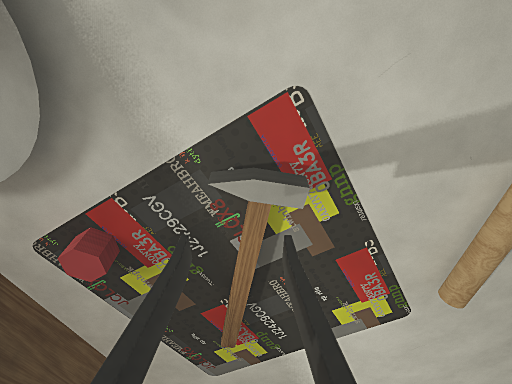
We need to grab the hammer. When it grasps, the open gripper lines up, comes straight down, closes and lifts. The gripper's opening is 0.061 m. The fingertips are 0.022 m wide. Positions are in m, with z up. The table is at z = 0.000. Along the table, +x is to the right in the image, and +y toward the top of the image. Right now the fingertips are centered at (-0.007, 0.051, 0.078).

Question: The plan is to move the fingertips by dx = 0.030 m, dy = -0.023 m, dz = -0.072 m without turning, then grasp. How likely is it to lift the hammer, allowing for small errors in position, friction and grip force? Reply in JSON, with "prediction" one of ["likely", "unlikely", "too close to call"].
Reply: {"prediction": "likely"}

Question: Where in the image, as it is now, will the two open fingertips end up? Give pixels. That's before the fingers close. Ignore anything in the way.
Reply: (240, 211) and (306, 211)

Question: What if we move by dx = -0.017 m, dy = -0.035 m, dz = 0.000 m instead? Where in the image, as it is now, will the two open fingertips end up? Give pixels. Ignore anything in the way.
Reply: (173, 283) and (257, 283)

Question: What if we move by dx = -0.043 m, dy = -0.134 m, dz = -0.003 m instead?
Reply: (162, 352) and (228, 352)
